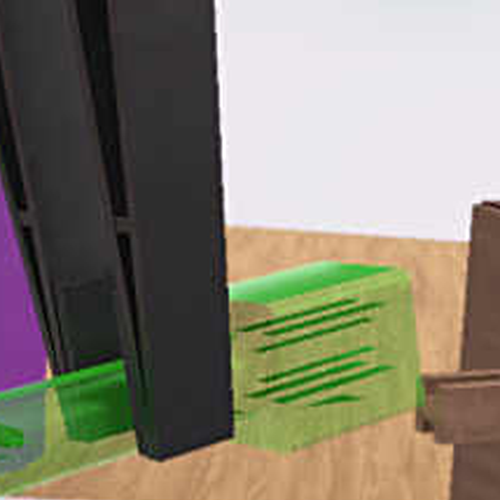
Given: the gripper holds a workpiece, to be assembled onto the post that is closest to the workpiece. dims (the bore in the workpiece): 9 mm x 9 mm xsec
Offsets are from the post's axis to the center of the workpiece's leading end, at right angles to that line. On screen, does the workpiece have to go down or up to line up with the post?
Down
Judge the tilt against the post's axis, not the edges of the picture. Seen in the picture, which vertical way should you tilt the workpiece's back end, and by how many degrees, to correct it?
Up, 11°
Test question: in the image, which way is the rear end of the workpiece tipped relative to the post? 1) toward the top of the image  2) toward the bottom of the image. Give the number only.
2
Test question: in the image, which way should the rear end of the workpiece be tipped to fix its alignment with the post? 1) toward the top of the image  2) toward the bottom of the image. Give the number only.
1
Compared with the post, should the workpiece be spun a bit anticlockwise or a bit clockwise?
clockwise
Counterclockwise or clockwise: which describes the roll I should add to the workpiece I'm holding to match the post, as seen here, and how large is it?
Clockwise, 7°.
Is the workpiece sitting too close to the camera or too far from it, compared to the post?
Too close
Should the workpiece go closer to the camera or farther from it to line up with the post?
Farther
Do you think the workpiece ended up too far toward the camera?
Yes
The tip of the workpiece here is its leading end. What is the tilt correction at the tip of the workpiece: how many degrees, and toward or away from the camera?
12° toward the camera
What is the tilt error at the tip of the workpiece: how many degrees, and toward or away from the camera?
12° away from the camera
